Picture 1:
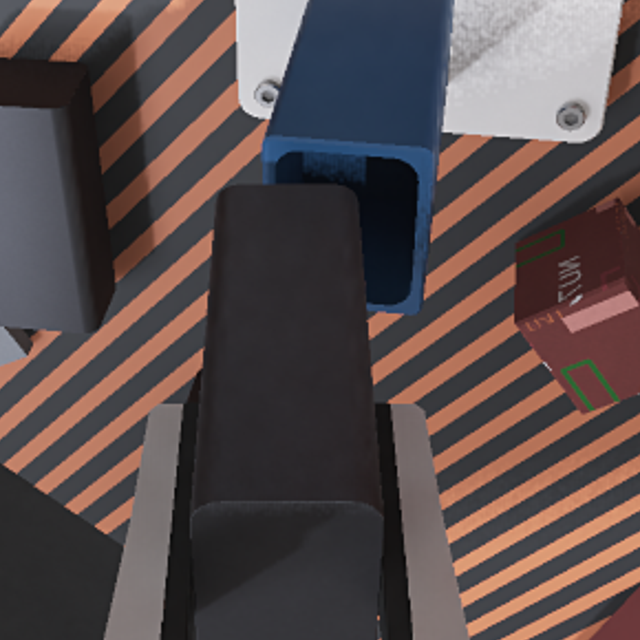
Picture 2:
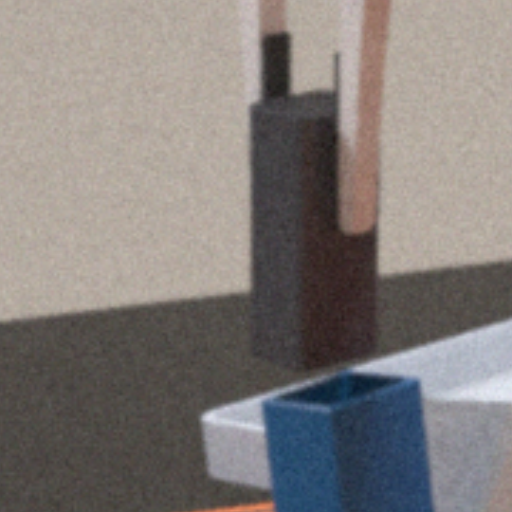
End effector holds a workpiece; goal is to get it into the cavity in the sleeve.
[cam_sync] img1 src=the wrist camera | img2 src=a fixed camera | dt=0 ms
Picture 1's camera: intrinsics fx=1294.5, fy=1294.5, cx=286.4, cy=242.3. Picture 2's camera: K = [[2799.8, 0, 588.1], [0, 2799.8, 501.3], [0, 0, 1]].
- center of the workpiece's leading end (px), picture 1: (286, 259)
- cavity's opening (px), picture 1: (344, 230)
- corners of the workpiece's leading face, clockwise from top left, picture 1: (214, 184), (359, 184), (353, 329), (220, 329)
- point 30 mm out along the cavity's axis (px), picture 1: (311, 395)
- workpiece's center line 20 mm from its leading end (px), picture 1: (286, 369)
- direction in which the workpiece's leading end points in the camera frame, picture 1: [0.00, -0.58, 0.81]
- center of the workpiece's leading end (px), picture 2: (313, 352)
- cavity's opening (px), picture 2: (340, 388)
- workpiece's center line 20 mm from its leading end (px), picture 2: (314, 253)
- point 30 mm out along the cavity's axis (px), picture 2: (322, 237)
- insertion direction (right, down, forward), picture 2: [0.09, 0.96, 0.28]
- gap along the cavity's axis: 6.9 mm
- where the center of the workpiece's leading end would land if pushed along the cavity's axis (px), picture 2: (317, 386)
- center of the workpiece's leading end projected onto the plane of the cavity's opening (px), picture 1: (295, 226)

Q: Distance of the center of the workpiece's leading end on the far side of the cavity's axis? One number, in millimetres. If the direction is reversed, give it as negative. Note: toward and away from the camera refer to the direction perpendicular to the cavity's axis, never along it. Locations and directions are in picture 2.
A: 4.4

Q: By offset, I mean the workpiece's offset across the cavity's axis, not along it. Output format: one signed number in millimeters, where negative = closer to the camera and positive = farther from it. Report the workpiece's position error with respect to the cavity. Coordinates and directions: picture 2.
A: 4.4

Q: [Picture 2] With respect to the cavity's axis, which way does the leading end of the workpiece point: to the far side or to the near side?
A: far side

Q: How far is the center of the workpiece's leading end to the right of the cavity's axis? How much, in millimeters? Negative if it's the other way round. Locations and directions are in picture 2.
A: -4.3

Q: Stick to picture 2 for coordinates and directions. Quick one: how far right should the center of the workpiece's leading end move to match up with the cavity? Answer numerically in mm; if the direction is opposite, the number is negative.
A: 4.3
